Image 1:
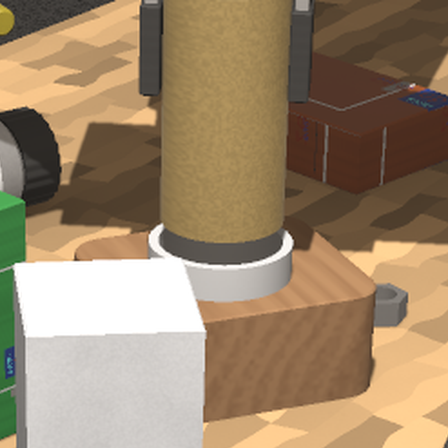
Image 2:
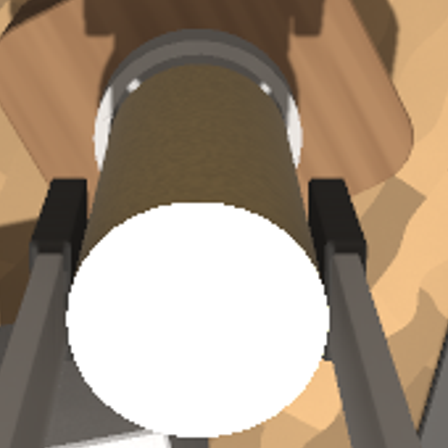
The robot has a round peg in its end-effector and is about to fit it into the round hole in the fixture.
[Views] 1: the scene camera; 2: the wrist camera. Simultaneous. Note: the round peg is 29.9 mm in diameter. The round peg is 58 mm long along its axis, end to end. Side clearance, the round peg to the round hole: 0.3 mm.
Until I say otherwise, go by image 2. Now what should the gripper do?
It's lined up and straight, so push it straight in.
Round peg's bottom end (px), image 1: (221, 219)
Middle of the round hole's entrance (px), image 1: (220, 240)
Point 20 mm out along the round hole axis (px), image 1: (223, 161)
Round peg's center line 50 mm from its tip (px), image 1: (227, 14)
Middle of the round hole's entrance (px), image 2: (197, 141)
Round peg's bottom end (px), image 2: (198, 151)
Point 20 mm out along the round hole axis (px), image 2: (197, 184)
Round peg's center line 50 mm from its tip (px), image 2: (197, 292)
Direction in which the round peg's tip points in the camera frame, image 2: [0.00, -0.27, 0.96]
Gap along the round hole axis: 5.5 mm
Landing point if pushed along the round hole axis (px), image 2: (198, 140)
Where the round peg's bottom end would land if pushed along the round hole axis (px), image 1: (221, 240)
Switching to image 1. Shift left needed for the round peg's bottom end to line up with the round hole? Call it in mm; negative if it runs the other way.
+0.2
